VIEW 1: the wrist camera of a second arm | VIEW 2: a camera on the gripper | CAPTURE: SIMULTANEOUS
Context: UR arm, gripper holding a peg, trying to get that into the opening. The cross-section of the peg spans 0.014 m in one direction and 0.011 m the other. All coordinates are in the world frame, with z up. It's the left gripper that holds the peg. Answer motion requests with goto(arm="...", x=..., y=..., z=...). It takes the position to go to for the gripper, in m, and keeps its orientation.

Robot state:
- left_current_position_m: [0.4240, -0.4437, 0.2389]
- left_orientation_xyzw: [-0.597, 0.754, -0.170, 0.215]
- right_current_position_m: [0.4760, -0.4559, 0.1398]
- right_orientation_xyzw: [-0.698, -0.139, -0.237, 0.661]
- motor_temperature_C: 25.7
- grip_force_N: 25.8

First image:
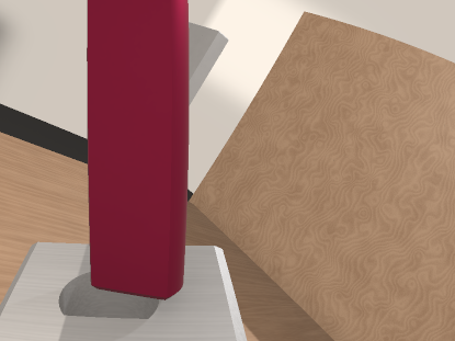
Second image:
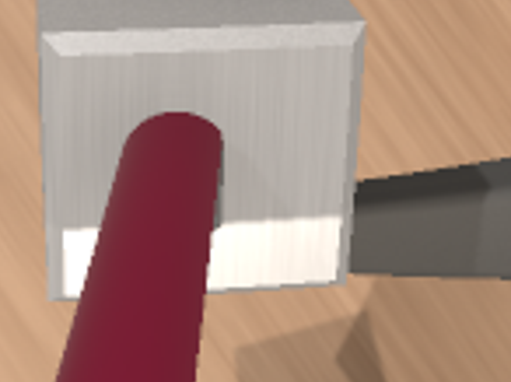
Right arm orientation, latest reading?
[-0.698, -0.139, -0.237, 0.661]
